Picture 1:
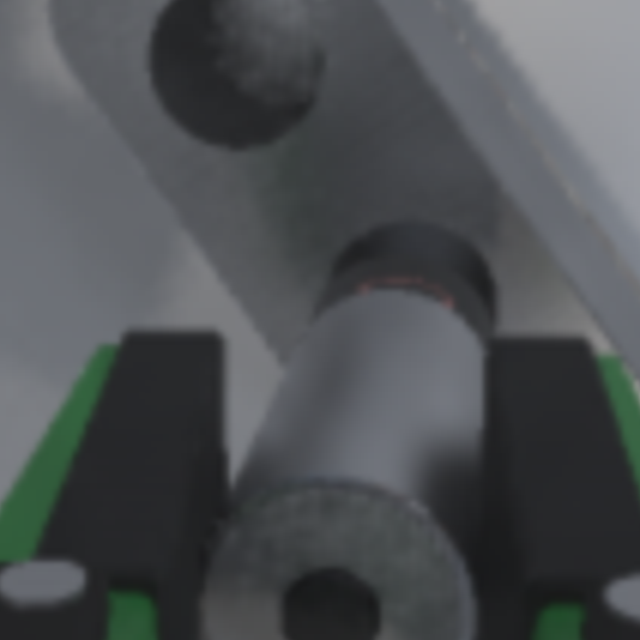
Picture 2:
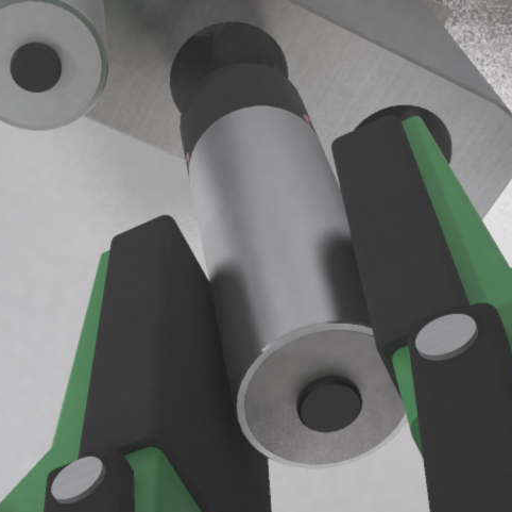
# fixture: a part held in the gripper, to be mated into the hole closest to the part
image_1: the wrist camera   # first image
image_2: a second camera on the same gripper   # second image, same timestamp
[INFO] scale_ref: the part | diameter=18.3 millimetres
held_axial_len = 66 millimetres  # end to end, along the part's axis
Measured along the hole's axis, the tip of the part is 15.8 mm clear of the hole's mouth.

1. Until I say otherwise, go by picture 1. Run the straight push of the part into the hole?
Yes. It's lined up and straight, so guide it straight in.
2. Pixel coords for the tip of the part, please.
[400, 344]
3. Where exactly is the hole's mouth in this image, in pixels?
[410, 306]
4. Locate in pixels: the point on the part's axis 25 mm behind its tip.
[380, 421]
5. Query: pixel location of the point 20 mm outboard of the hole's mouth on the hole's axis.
[397, 356]
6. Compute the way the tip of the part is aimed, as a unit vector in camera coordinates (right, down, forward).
[0.16, -0.26, 0.95]
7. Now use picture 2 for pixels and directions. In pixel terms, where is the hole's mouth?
[229, 79]
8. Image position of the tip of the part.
[242, 122]
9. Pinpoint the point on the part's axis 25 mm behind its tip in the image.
[267, 204]
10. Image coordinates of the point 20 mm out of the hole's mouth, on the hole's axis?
[246, 134]
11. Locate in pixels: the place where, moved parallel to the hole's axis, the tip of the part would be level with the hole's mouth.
[229, 79]
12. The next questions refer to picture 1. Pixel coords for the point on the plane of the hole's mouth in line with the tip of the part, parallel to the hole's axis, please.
[410, 306]
